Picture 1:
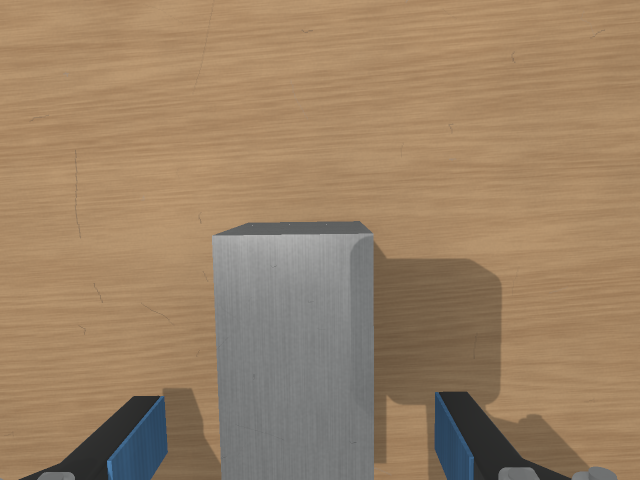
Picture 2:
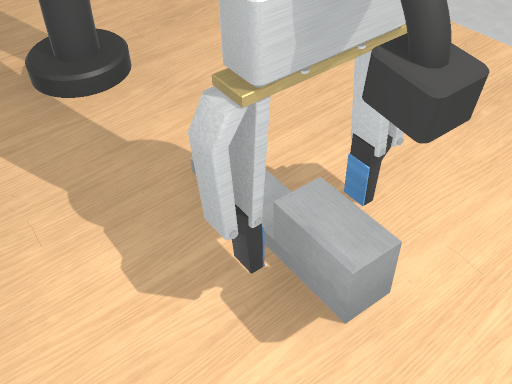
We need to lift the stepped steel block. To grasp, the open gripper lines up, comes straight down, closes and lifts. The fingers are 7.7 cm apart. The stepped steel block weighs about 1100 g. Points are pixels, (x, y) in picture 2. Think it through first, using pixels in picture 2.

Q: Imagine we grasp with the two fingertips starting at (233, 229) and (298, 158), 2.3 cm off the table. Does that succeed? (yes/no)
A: Way in: clear.
Between the pads: nothing. They close 1.1 cm short of it.
Answer: no
